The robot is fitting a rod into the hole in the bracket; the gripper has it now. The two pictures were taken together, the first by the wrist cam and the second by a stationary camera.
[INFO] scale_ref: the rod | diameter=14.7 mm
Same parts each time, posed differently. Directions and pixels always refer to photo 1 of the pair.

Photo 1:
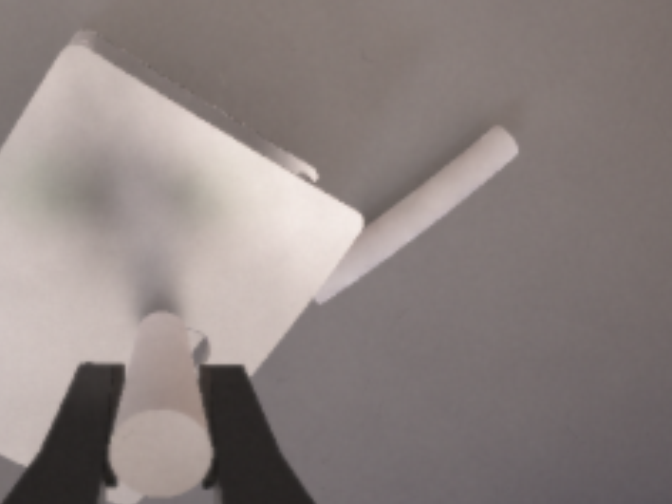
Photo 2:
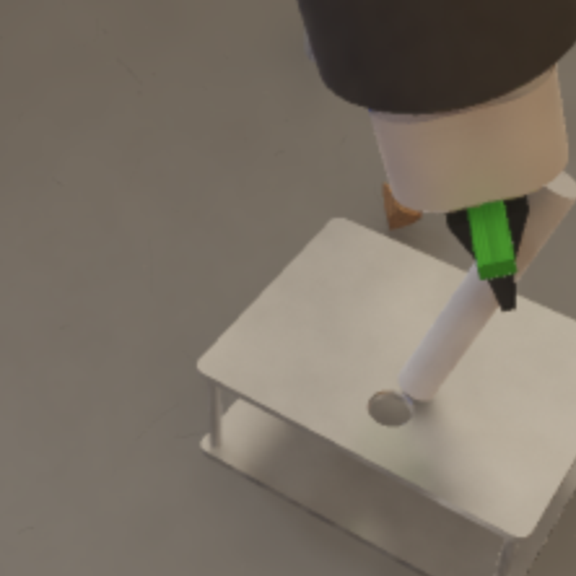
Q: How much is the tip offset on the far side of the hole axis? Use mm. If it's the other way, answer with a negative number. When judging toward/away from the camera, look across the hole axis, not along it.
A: -9.9
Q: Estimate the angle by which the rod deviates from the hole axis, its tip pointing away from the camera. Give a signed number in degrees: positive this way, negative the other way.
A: 21
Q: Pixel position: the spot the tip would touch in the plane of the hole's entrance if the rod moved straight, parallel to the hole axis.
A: (160, 327)

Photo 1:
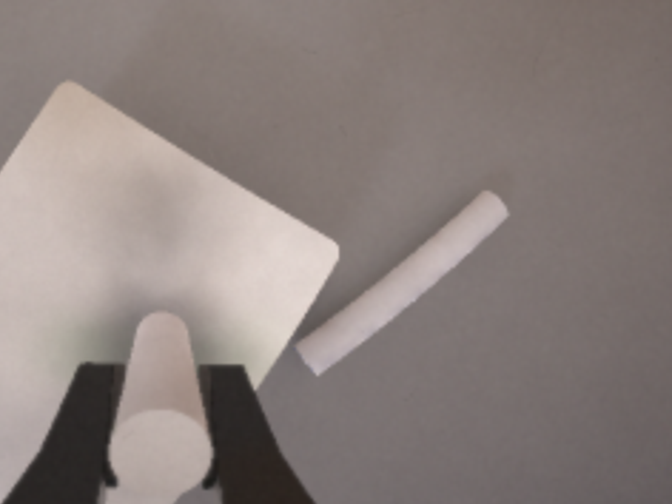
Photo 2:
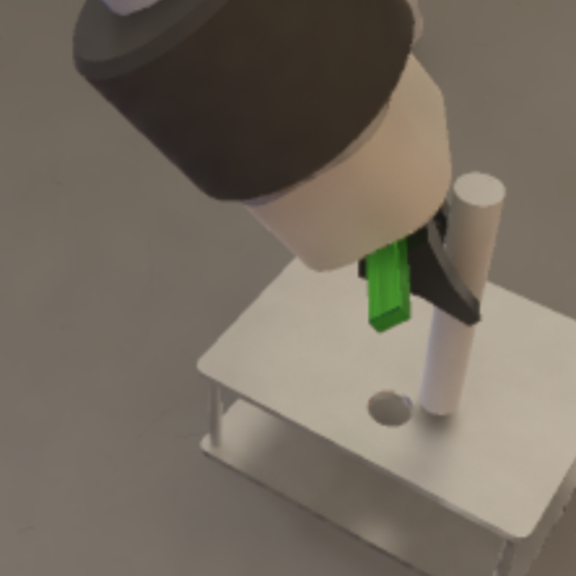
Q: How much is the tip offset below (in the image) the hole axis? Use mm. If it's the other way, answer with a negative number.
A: -16.8
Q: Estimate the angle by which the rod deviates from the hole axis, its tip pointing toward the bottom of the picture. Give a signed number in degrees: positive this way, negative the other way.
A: 0
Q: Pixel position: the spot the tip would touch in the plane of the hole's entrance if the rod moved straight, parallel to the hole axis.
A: (162, 332)

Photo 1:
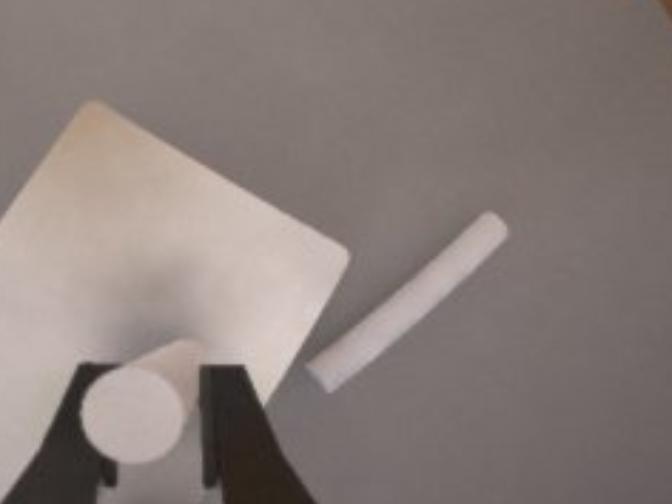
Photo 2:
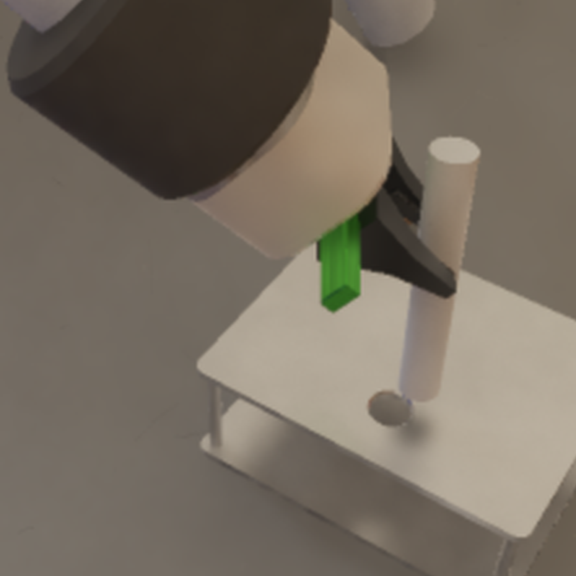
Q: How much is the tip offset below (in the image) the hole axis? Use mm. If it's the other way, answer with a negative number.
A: -8.8
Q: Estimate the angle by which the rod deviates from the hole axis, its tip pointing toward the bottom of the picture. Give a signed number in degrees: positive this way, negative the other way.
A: 0
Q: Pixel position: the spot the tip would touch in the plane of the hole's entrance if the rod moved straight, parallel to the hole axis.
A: (183, 361)

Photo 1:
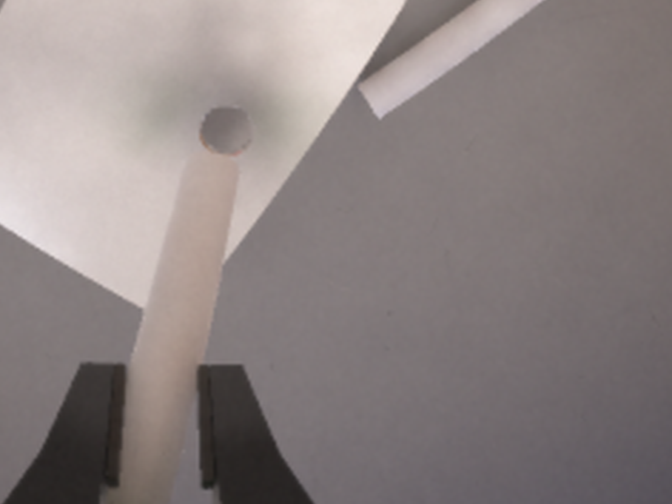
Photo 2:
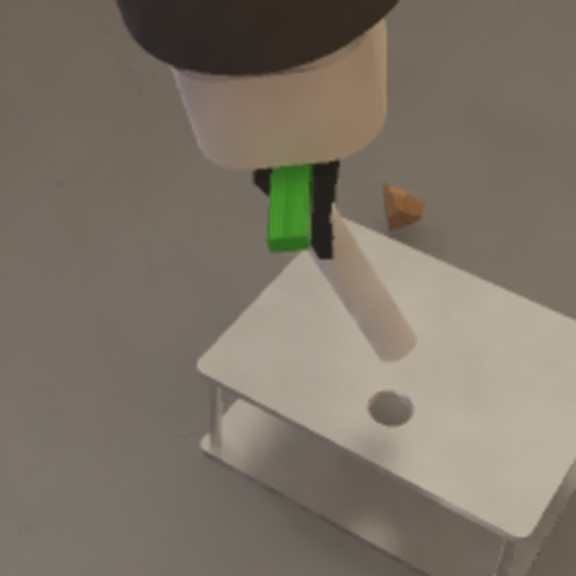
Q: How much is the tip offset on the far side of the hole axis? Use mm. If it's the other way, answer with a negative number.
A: 0.5
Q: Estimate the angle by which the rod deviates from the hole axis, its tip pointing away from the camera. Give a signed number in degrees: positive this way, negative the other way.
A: -32
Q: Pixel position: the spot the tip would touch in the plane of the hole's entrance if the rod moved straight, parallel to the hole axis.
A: (215, 132)

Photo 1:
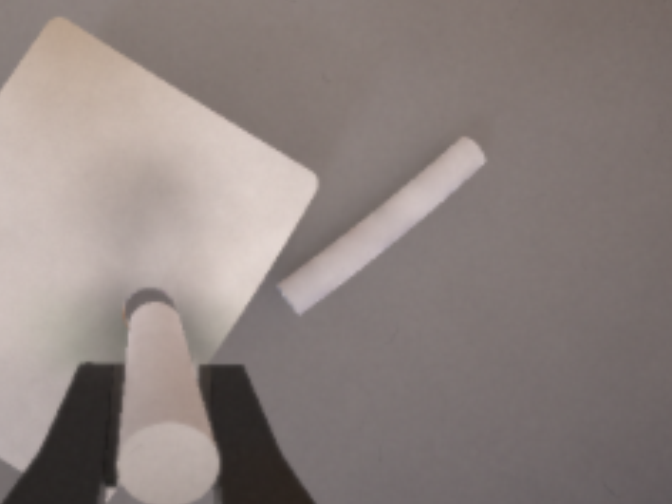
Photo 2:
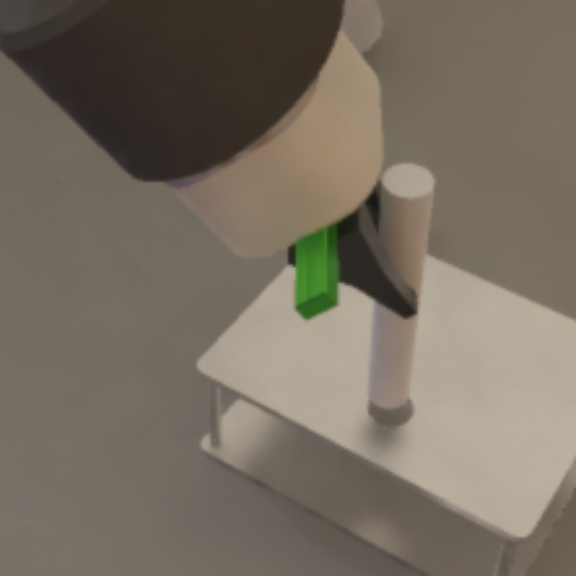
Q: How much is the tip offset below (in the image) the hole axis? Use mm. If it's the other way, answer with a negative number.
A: 1.9
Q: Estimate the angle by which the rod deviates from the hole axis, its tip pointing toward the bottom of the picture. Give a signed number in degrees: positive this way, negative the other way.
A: -2
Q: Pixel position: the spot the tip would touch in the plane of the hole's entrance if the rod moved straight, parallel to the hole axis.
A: (155, 319)
